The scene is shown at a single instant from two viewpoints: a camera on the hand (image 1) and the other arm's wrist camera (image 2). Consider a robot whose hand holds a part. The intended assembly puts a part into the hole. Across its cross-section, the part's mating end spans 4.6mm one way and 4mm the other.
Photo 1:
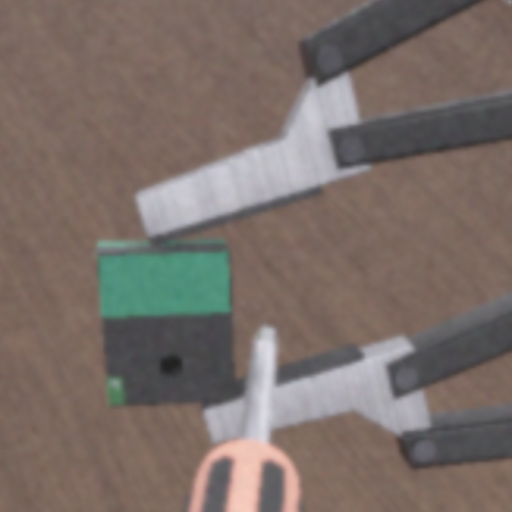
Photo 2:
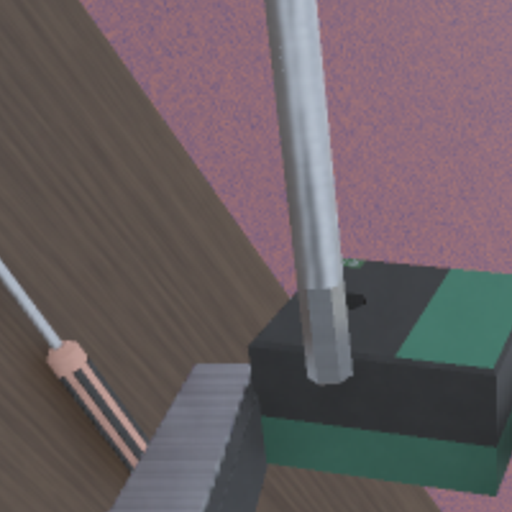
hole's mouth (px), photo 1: [171, 366]
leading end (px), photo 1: [266, 337]
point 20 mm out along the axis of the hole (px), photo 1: [176, 389]
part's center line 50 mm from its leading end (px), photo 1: [255, 424]
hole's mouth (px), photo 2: [347, 301]
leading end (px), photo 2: [330, 378]
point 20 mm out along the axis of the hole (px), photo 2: [334, 131]
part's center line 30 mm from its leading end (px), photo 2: [297, 69]
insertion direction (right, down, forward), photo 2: [0.02, 0.85, 0.53]
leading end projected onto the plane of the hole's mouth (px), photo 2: [330, 382]
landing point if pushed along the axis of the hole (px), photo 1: [266, 337]
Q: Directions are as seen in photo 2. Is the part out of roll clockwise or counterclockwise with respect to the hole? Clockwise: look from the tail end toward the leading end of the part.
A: counterclockwise
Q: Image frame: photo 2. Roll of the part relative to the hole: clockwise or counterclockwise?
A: counterclockwise
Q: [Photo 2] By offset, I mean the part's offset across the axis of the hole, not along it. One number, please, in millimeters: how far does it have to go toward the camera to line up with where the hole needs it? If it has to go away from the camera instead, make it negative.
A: -18.3 mm
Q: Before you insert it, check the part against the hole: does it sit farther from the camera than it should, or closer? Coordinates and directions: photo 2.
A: Closer
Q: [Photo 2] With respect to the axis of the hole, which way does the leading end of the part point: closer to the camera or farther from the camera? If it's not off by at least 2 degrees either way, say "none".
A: closer
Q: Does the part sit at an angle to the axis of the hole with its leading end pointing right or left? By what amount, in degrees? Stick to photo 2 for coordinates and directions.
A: right, 1 degree
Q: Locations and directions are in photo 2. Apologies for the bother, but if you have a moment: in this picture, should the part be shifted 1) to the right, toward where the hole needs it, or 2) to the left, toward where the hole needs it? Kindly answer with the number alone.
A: 1
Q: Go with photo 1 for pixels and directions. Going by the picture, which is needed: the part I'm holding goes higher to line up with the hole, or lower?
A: lower
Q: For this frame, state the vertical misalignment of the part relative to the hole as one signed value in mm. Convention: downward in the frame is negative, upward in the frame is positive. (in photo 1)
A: +4.9 mm
